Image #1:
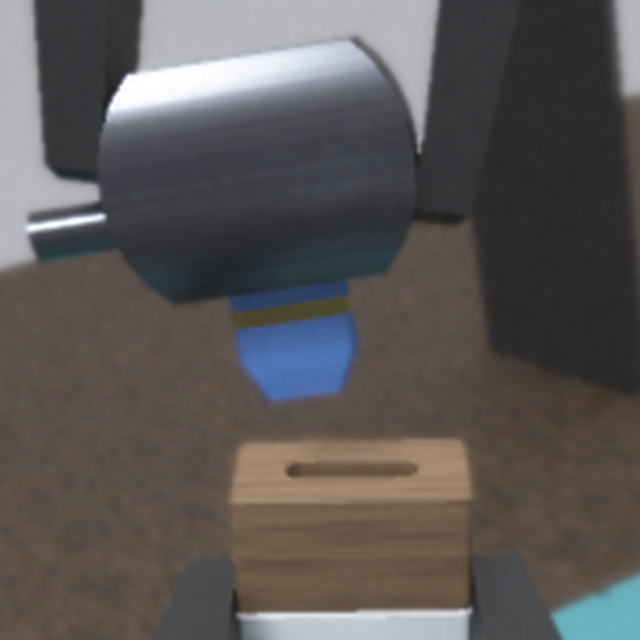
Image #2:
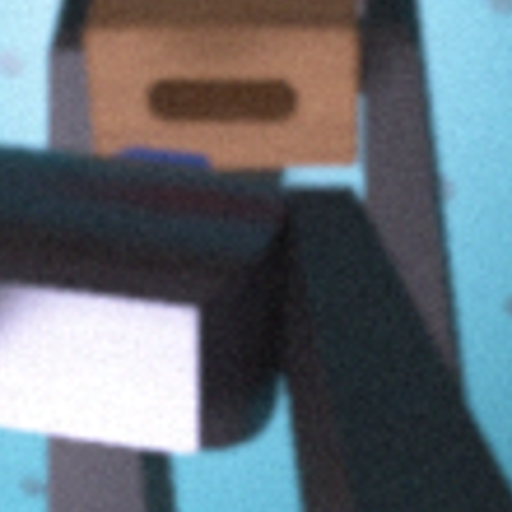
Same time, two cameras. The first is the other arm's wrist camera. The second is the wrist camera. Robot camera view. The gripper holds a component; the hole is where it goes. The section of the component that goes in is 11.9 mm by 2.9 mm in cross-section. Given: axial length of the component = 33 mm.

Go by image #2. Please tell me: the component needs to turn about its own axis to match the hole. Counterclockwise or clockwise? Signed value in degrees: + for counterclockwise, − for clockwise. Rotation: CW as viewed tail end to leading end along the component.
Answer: 2
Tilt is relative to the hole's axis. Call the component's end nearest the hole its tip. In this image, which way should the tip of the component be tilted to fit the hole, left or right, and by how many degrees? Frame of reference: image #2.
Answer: Left, 9 degrees
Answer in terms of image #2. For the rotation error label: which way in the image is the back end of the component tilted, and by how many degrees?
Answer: Left, 9°
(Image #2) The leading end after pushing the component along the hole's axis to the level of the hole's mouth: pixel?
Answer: x=174, y=105
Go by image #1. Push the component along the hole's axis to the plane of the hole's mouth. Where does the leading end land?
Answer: x=309, y=470
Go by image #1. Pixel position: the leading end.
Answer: x=306, y=393
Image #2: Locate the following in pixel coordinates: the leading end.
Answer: x=166, y=159
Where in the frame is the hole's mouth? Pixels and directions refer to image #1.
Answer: x=352, y=468
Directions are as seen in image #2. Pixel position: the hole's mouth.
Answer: x=222, y=101
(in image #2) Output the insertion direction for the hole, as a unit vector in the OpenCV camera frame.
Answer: [0.11, -0.59, 0.80]
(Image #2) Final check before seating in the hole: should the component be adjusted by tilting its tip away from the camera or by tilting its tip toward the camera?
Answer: It should be adjusted by tilting its tip 6° toward the camera.
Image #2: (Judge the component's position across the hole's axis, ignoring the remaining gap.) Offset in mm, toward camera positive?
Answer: -1 mm
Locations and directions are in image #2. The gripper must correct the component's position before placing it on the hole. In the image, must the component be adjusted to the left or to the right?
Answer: To the right
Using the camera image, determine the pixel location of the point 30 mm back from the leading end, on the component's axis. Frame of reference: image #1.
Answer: x=251, y=87
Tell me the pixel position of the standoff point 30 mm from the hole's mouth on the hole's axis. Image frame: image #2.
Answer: x=197, y=310
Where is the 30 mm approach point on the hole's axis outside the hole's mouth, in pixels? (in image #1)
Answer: x=345, y=178
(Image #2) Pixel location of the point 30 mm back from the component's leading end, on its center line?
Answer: x=74, y=342
